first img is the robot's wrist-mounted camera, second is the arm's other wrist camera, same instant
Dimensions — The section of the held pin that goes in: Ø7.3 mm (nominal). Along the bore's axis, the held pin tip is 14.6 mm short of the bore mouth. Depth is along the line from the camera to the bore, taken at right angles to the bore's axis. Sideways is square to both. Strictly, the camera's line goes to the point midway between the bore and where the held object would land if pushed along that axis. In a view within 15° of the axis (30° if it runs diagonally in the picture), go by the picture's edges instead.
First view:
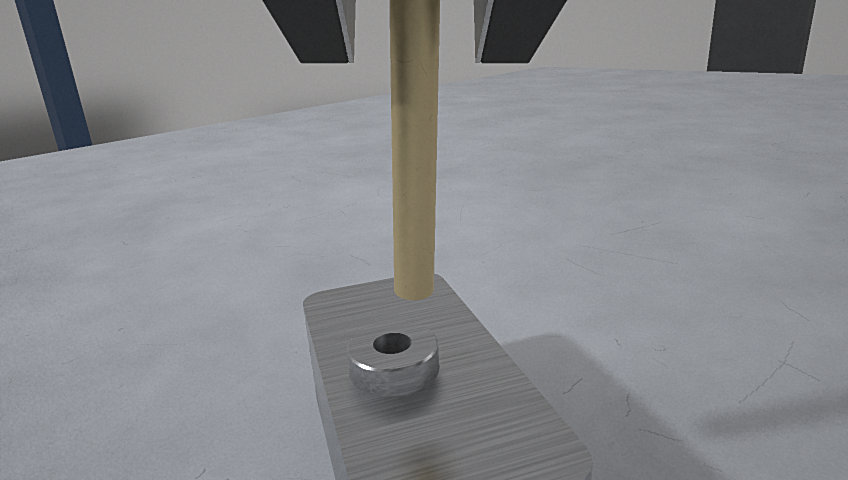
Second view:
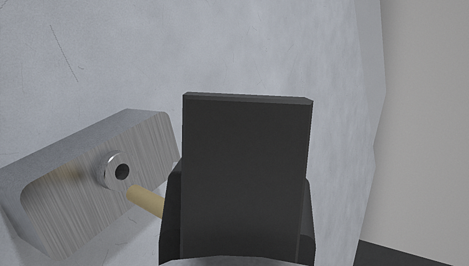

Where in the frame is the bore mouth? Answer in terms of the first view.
(392, 343)

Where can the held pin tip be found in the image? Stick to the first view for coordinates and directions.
(413, 289)

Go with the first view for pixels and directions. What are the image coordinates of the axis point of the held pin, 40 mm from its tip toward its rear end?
(414, 63)

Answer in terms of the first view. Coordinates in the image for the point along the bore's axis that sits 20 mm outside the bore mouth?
(384, 251)

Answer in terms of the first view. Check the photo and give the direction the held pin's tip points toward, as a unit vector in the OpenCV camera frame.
[0.00, 0.89, 0.46]

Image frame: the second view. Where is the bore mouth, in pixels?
(122, 171)

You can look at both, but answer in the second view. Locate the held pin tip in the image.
(133, 192)

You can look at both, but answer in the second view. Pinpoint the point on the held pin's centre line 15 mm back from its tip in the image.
(155, 204)

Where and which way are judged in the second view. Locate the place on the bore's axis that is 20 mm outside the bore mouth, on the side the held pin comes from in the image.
(151, 180)

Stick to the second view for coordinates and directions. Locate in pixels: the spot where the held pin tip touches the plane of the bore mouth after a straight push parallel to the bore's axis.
(112, 186)

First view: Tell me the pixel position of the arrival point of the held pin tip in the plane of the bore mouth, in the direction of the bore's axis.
(418, 356)

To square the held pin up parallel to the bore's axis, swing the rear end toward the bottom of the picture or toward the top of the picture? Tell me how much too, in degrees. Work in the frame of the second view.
Up, 6°

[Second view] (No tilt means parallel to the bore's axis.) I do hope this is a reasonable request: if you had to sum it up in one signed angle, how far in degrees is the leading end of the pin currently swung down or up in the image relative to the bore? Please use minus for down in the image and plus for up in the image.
+6°

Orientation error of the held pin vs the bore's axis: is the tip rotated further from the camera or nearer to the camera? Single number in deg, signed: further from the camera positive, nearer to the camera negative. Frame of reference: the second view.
4

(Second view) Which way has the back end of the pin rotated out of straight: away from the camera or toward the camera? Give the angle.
Toward the camera, 4°

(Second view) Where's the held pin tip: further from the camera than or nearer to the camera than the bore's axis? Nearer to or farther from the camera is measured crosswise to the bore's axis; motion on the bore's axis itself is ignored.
Nearer

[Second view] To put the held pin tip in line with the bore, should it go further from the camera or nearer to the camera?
Further

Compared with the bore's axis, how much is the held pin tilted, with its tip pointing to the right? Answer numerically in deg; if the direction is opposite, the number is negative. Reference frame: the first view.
-3

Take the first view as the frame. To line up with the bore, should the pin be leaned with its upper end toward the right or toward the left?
Its upper end should be leaned toward the left.

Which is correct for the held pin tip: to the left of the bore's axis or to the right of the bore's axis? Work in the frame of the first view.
Right

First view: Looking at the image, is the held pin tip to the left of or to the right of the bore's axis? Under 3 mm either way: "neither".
Right
